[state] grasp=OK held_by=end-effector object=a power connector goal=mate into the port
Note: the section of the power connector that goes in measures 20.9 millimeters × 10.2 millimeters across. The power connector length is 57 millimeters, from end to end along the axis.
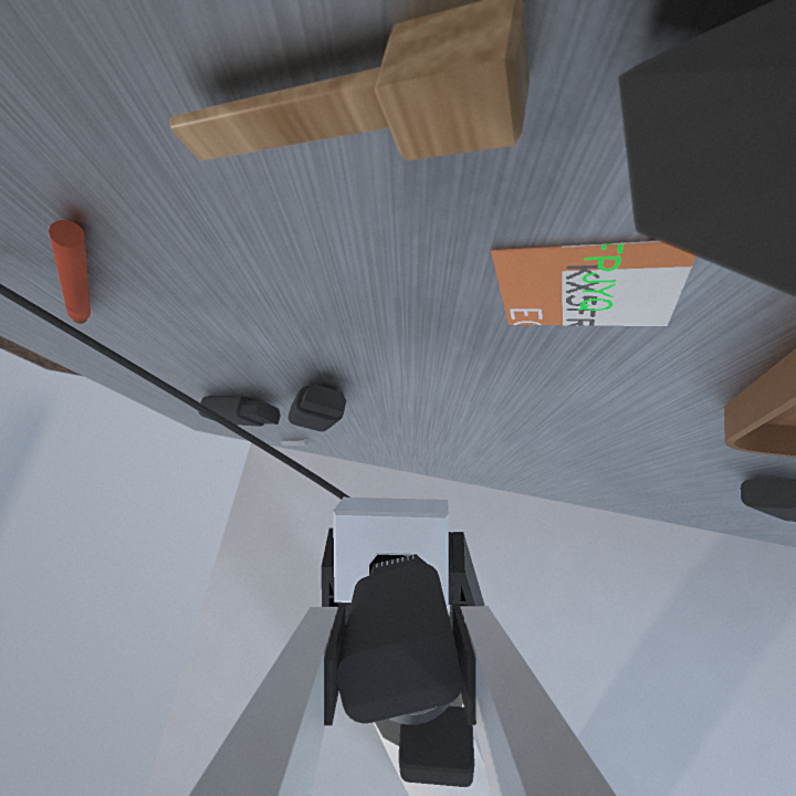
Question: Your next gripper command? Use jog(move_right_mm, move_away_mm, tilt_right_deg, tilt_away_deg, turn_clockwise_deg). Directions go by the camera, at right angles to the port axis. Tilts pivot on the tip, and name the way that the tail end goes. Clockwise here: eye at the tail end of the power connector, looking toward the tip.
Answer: jog(-0.8, 5.8, -5, 5, 13)
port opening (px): [397, 568]
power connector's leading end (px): [398, 573]
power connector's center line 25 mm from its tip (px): [398, 608]
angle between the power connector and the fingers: 0°
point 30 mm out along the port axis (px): [387, 612]
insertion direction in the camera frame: [0.10, -0.06, 0.99]
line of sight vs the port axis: 26°
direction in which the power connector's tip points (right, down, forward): [0.00, 0.01, 1.00]
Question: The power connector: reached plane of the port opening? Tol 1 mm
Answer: no
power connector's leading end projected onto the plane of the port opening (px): [402, 554]
